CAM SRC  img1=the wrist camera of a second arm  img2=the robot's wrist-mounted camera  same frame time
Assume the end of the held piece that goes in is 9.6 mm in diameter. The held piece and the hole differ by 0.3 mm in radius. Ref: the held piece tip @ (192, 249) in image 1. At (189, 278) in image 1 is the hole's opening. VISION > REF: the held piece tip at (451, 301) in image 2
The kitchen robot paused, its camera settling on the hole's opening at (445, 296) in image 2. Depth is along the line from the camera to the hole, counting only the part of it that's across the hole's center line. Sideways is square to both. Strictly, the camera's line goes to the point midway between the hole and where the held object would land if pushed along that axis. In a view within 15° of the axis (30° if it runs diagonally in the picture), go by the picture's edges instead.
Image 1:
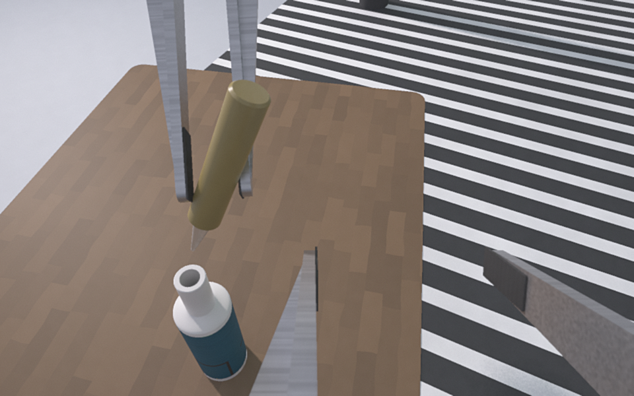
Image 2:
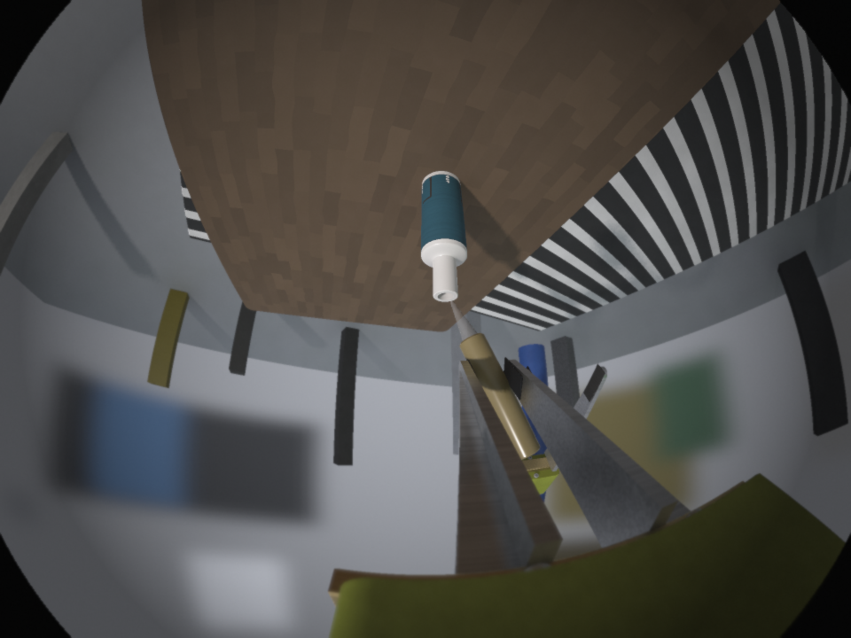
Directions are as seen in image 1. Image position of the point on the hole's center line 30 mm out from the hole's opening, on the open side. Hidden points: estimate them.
(174, 242)
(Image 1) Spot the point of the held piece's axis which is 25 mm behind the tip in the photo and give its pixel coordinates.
(204, 218)
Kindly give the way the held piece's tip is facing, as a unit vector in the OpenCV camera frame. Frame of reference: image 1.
[-0.39, 0.66, 0.64]
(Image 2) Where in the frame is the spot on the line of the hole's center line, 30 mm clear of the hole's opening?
(447, 342)
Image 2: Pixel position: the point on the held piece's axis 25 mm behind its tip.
(471, 339)
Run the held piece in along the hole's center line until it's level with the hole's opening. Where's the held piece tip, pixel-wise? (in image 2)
(451, 288)
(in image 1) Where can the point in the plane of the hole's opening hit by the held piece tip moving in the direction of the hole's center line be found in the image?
(196, 259)
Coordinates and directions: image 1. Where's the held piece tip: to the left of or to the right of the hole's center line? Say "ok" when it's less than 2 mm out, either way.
right
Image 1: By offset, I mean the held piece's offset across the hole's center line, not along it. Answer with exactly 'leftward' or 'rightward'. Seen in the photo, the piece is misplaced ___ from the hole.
rightward
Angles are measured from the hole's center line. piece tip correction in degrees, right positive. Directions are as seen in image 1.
22
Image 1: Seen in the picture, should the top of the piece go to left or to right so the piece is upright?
left
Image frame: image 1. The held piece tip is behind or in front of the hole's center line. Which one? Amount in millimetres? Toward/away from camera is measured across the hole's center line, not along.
behind, 8.8 mm
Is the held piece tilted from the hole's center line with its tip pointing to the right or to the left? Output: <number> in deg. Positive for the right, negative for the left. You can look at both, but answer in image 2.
-24
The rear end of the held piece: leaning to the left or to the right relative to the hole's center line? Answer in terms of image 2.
right
